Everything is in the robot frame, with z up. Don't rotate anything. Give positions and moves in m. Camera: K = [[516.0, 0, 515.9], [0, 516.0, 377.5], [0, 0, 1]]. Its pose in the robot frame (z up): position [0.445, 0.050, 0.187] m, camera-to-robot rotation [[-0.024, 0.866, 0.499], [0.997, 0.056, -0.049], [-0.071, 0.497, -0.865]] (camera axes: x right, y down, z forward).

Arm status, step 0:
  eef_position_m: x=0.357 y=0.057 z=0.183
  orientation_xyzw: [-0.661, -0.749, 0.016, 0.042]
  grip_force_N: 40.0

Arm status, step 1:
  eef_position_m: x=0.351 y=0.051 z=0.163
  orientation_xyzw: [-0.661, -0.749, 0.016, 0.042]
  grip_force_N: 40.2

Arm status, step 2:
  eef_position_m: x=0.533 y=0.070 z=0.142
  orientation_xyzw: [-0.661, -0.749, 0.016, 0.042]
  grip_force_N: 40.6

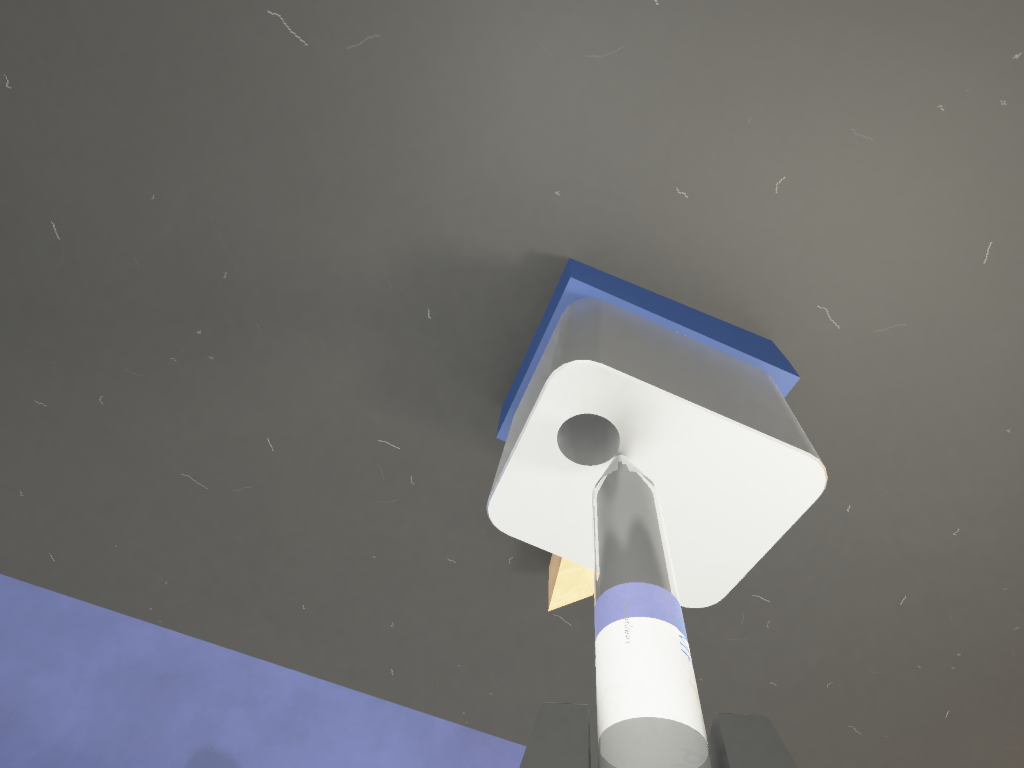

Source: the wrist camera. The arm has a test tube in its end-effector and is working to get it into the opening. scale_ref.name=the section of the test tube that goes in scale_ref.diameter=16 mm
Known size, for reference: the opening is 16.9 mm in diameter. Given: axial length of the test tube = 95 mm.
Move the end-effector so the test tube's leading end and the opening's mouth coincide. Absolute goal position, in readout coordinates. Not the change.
x=0.529 y=0.061 z=0.140
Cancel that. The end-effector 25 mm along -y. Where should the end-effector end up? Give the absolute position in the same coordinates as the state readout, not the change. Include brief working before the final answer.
Now at x=0.533 y=0.070 z=0.142
Move by x=0.000 y=-0.025 z=0.000
x: 0.533 + 0.000 = 0.533
y: 0.070 - 0.025 = 0.045
z: 0.142 + 0.000 = 0.142
So: x=0.533 y=0.045 z=0.142
